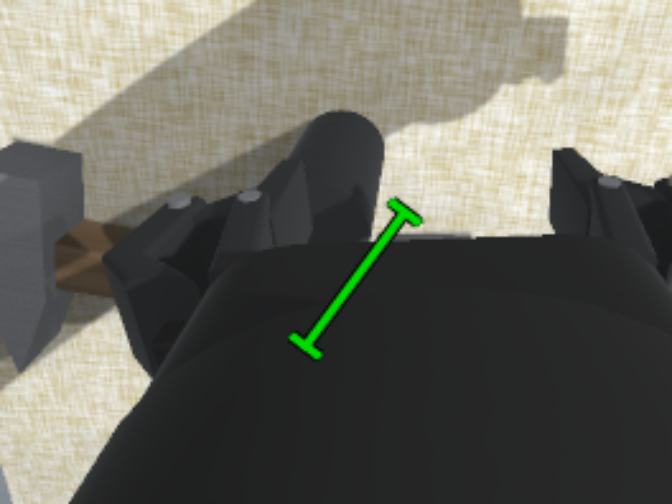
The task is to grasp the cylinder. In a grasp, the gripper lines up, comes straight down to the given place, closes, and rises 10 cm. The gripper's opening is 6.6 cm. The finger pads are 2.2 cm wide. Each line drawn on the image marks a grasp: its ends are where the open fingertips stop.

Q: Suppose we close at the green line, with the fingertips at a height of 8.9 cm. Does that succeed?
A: No
